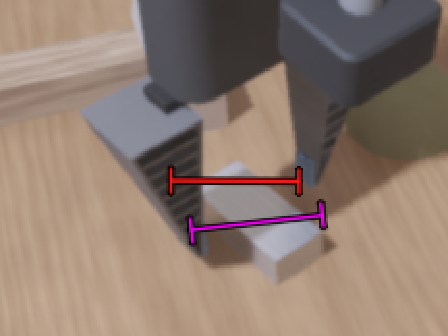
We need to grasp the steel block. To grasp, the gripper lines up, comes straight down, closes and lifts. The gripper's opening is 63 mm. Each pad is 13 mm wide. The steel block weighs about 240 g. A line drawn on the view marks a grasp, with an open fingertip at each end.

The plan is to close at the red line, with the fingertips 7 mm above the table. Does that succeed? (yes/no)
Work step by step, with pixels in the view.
Open fingertips: (171, 180) and (298, 181)
Way in: clear.
The fingers overlap it by 11 mm from their tips.
They meet a corner or a slope.
That's too steep for friction to hold.
Answer: no
